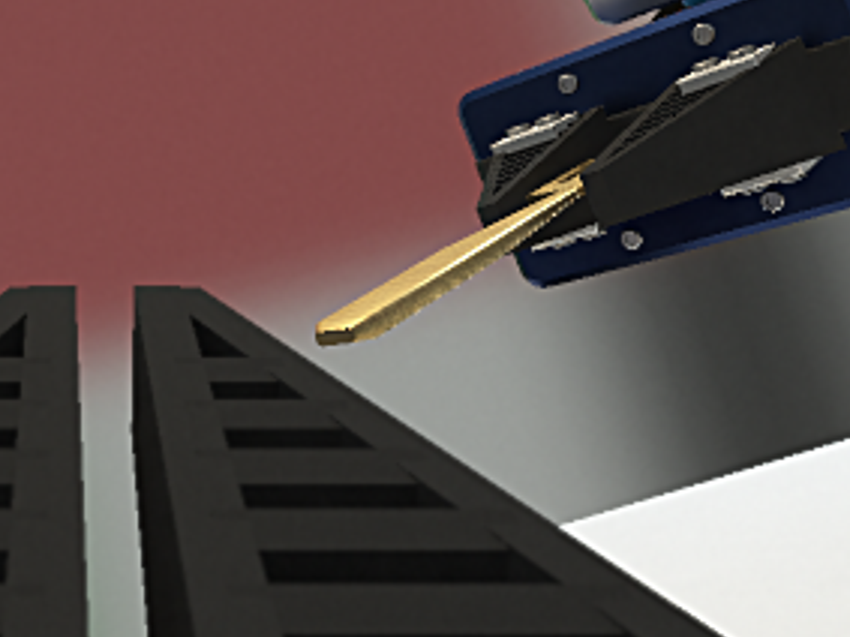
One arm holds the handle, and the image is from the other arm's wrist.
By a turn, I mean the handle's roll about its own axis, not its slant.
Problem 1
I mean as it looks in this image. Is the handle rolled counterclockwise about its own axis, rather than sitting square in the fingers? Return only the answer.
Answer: No

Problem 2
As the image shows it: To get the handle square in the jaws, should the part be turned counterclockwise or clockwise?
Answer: Counterclockwise

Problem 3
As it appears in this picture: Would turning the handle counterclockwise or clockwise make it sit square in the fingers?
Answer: Counterclockwise
